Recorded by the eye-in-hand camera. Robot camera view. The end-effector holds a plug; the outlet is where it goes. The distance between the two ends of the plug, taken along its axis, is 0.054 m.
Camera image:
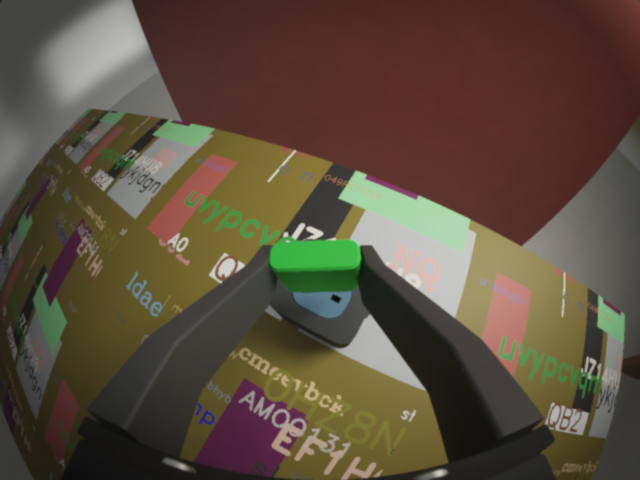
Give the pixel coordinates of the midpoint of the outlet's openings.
[321, 291]
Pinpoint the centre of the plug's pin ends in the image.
[324, 289]
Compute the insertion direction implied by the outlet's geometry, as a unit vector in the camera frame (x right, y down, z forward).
[0.04, 0.47, 0.88]
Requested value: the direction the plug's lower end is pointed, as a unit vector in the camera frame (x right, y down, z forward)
[0.09, 0.45, 0.89]
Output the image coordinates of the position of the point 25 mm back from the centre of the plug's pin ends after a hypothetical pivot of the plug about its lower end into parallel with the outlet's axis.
[322, 275]
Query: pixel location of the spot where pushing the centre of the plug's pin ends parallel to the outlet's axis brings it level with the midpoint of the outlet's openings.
[325, 297]
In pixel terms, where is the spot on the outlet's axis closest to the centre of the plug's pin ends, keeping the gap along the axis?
[320, 283]
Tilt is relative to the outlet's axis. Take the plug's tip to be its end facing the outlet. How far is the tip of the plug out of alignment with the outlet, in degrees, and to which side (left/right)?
3 degrees, right
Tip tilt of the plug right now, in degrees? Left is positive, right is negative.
-3°
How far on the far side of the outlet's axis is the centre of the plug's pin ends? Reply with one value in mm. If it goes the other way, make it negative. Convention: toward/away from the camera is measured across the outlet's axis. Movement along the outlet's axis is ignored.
-5
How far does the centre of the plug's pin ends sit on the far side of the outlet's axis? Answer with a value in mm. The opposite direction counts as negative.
-5
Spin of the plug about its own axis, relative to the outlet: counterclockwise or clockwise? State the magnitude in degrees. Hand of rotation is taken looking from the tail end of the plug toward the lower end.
29° counterclockwise
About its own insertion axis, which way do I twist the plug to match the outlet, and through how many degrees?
Clockwise, through 29 degrees.
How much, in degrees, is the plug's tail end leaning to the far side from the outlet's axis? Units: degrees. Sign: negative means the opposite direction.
-1
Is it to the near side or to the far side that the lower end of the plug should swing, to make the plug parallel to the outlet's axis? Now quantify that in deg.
1° to the near side
